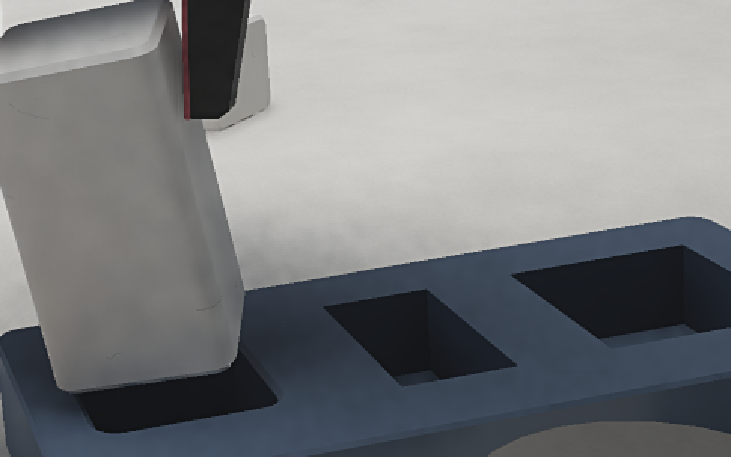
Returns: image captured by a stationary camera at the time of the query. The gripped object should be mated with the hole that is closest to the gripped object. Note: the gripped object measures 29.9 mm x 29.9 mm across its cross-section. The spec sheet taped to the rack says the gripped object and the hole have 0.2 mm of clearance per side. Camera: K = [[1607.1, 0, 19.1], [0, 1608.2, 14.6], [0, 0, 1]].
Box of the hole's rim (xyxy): [60, 328, 284, 434]

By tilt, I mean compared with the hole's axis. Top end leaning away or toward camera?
toward

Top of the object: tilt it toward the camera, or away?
Away
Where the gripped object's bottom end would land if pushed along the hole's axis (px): [157, 374]
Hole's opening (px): [167, 378]
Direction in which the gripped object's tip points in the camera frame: [0.26, 0.94, 0.24]

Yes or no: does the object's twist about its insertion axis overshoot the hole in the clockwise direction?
Yes

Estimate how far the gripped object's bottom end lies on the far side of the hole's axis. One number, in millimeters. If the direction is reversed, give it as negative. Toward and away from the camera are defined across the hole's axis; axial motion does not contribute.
+1.7
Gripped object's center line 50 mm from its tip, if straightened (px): [130, 52]
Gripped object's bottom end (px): [155, 341]
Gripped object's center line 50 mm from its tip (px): [80, 64]
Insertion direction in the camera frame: [0.10, 0.97, 0.21]
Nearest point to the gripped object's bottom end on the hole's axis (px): [164, 345]
